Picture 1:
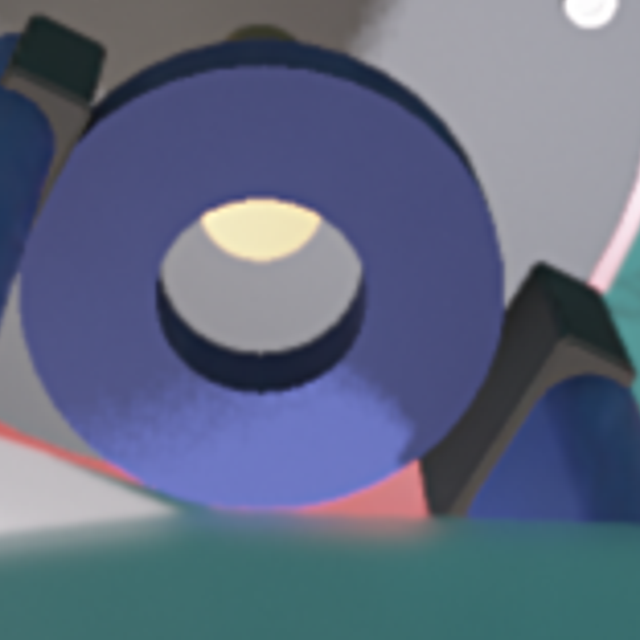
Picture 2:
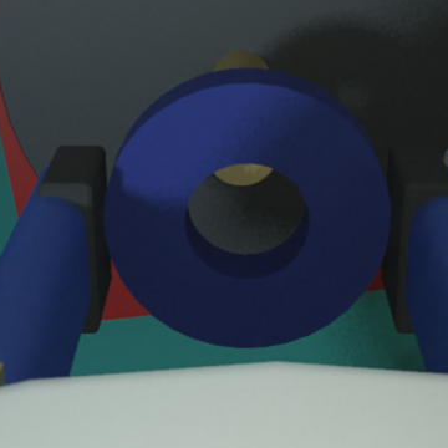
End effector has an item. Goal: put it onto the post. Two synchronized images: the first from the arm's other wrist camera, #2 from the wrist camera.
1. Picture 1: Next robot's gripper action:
It's lined up and straight, so guide it straight on.
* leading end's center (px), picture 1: (261, 261)
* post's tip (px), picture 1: (261, 202)
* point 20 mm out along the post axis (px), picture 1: (261, 284)
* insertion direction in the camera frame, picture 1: [0.00, -0.38, 0.92]
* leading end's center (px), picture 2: (246, 200)
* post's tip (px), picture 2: (241, 151)
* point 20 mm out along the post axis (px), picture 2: (241, 197)
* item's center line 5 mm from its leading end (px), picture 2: (246, 213)
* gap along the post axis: 18 mm
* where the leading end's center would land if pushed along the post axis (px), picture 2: (245, 158)
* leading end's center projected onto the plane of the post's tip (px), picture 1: (260, 188)
